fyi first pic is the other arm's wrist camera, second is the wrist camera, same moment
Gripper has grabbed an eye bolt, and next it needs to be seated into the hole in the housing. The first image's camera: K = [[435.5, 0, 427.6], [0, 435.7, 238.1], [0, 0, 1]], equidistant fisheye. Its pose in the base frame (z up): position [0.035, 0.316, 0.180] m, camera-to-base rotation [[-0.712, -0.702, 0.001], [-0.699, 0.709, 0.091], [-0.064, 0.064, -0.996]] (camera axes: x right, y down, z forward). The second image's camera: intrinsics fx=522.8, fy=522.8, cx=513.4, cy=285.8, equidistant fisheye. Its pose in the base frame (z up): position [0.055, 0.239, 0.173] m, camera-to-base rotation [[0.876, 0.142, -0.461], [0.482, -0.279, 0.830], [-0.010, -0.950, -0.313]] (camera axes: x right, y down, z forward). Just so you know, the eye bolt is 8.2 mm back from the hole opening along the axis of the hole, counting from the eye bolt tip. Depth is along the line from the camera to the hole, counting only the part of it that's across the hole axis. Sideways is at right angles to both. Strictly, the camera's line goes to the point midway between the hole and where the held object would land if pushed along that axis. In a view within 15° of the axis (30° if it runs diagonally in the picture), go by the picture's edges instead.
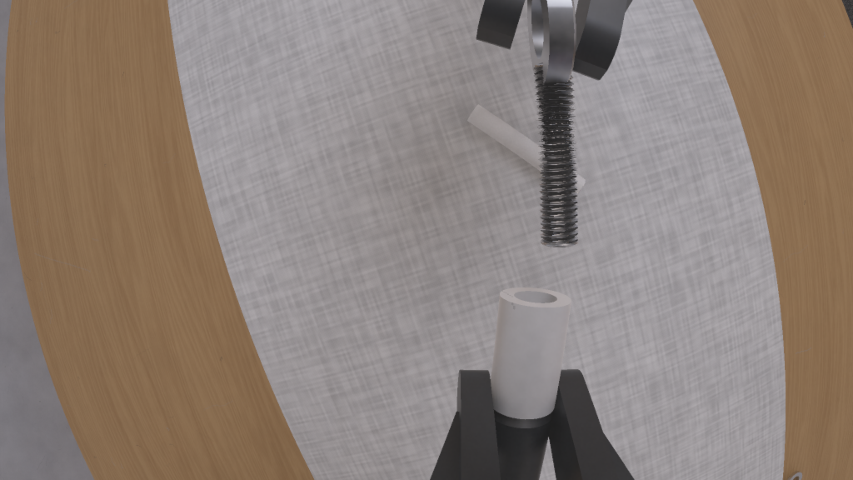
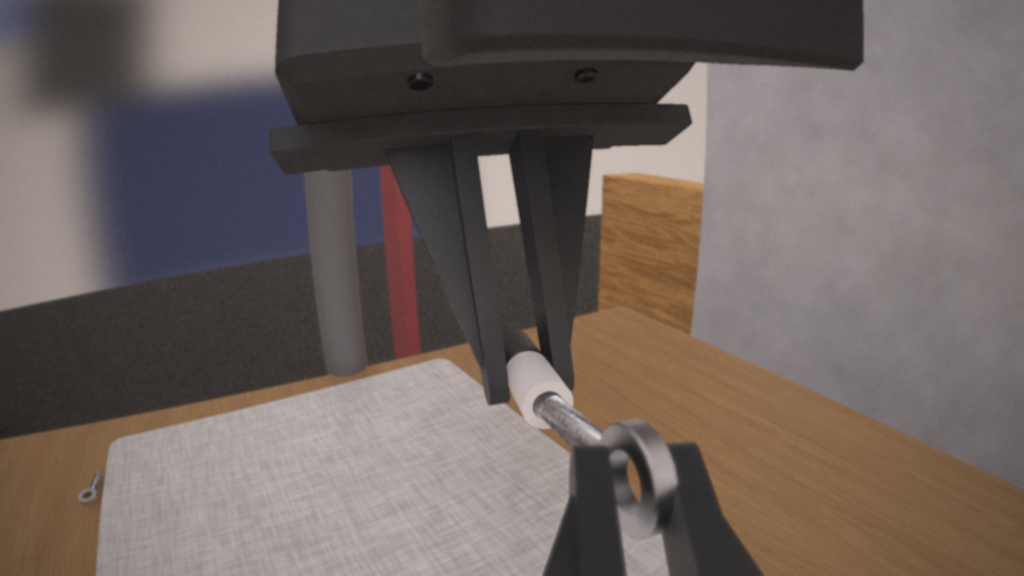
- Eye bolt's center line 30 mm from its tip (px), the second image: [644, 488]
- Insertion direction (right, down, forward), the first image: [-0.05, 0.99, 0.15]
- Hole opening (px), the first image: [535, 296]
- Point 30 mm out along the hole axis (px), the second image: [605, 496]
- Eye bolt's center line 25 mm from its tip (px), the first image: [550, 43]
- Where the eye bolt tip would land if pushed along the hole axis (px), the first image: [552, 305]
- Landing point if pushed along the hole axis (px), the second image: [539, 389]
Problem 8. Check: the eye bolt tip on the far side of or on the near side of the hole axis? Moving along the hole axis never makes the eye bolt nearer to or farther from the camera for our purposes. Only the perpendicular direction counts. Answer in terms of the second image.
Near side
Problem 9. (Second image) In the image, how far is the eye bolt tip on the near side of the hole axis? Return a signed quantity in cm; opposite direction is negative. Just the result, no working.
+0.40
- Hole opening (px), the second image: [547, 405]
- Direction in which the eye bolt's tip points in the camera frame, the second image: [-0.32, -0.13, 0.94]
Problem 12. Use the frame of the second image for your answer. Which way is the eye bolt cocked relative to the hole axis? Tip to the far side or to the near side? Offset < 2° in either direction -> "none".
none
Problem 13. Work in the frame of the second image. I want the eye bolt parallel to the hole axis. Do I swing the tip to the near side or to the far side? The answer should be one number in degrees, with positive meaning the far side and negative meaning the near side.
-1
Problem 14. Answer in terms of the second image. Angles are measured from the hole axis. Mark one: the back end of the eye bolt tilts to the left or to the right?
right
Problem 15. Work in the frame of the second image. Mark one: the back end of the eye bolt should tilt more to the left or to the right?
left
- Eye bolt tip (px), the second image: [551, 408]
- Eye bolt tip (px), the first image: [559, 243]
